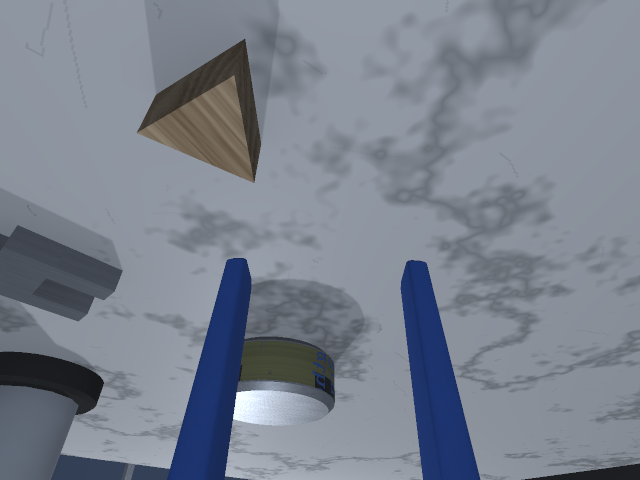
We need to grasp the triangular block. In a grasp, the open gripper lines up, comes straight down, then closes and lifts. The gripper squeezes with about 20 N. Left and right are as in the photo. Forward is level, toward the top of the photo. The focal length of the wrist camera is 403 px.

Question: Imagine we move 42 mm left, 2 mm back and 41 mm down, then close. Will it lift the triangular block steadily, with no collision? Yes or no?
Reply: No

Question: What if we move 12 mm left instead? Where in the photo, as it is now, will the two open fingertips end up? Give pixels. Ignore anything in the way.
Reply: (212, 270) and (366, 272)

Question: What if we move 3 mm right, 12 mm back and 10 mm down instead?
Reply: (266, 266) and (403, 268)

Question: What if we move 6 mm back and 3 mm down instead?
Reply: (252, 273) and (399, 275)
